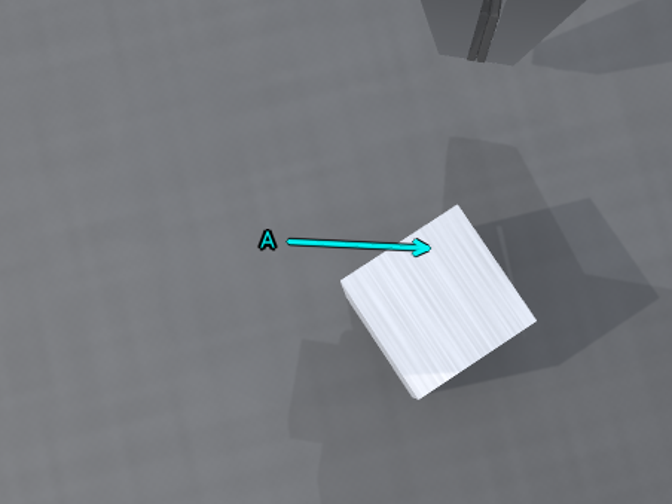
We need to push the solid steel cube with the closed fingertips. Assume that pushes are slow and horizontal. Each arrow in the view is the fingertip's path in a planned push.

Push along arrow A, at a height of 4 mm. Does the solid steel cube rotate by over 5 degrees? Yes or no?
Yes
